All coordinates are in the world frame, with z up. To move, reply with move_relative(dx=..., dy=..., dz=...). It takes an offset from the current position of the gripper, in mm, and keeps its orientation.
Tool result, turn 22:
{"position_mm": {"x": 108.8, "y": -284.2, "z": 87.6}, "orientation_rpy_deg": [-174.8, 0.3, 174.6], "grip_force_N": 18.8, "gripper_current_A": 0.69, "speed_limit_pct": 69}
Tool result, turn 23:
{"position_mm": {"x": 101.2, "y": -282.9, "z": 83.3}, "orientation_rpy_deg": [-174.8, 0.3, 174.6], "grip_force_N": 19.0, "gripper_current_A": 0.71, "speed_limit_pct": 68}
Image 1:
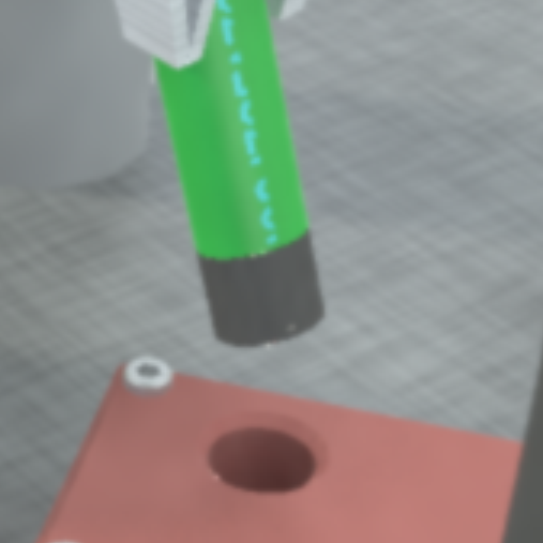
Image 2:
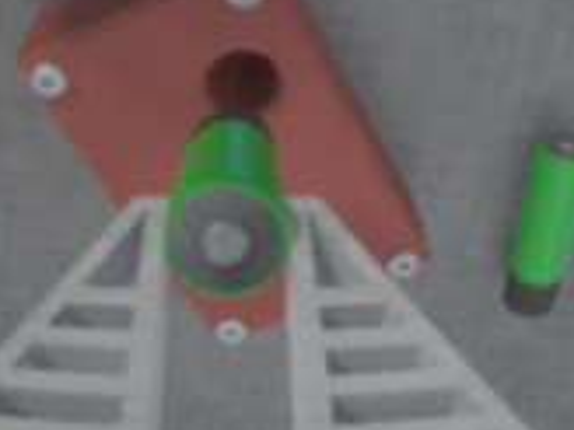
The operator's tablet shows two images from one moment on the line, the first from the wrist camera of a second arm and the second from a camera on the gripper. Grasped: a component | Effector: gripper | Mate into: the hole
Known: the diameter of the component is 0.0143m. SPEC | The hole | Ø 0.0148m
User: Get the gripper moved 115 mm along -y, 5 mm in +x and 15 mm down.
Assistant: move_relative(dx=5.0, dy=-115.0, dz=-15.0)

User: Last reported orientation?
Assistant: [-174.8, 0.3, 174.6]

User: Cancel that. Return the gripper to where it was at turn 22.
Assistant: move_relative(dx=7.6, dy=-1.3, dz=4.3)

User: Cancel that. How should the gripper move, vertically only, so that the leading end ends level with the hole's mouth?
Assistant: move_relative(dx=0.0, dy=0.0, dz=-21.3)
